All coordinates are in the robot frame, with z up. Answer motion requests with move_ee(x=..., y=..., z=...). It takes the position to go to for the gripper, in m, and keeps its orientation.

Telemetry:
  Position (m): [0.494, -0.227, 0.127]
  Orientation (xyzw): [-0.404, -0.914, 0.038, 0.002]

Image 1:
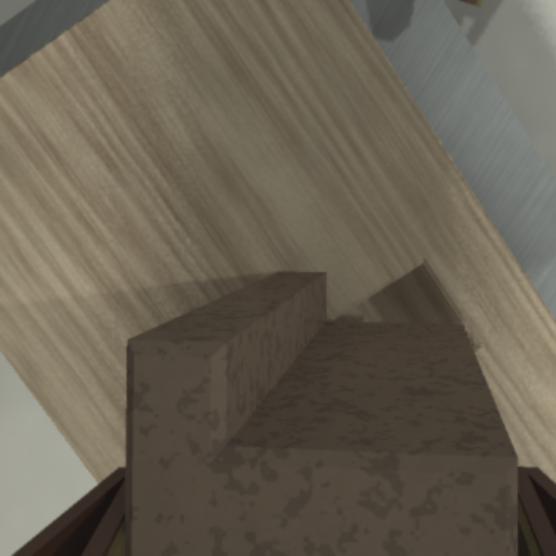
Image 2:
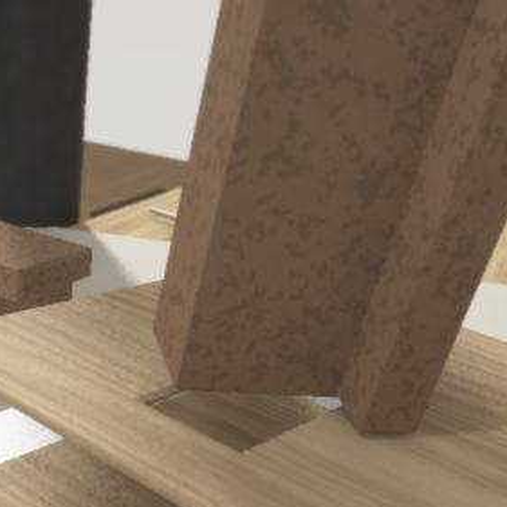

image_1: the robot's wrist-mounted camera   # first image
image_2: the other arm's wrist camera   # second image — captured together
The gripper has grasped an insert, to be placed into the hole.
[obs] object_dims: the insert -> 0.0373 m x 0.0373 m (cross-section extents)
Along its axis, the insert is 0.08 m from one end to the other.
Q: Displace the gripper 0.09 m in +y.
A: move_ee(x=0.494, y=-0.137, z=0.127)
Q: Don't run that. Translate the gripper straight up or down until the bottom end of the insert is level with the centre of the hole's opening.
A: move_ee(x=0.494, y=-0.227, z=0.123)
